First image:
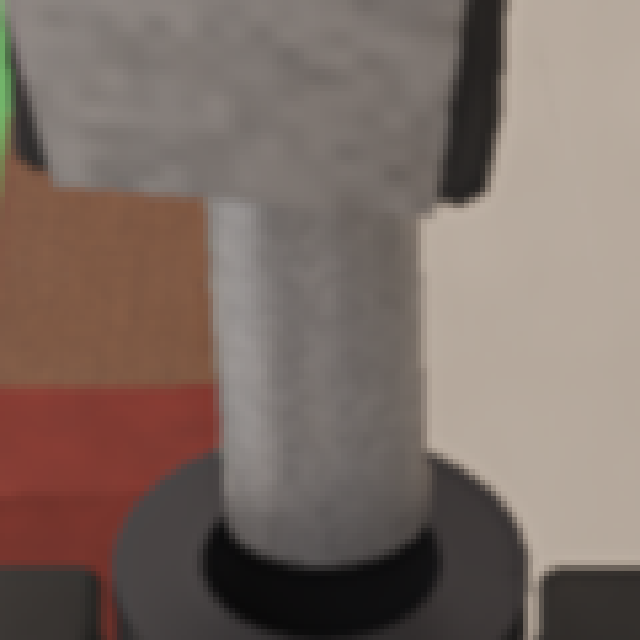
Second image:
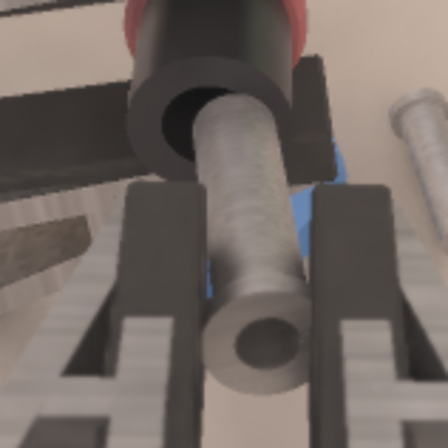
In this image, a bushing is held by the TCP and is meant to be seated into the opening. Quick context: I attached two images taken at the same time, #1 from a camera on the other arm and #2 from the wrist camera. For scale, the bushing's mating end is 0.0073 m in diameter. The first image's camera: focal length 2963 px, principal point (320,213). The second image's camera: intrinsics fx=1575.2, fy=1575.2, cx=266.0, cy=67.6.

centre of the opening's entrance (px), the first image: (321,559)

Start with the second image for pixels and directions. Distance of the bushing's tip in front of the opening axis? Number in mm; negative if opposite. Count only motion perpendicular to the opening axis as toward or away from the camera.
0.2

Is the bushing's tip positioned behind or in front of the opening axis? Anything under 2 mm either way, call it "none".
none
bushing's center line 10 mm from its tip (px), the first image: (316,264)

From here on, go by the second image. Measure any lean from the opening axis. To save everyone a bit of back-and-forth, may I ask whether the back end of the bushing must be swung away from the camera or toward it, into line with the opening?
Away
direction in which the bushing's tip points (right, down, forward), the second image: [-0.10, -0.51, 0.86]
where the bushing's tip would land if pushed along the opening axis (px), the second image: (234,125)
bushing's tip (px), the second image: (234,129)
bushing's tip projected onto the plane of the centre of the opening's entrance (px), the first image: (327,520)
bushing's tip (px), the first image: (327,507)
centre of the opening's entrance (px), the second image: (209,125)

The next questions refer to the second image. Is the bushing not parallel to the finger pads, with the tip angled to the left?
yes
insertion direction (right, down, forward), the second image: [0.00, -0.56, 0.83]

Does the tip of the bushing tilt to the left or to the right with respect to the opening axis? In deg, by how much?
left, 6 degrees

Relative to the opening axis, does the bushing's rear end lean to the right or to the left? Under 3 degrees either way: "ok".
right
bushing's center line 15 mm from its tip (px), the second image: (249,230)
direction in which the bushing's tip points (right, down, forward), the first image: [0.04, 0.89, 0.46]

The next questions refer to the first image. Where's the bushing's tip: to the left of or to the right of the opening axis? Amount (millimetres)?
right, 0.2 mm
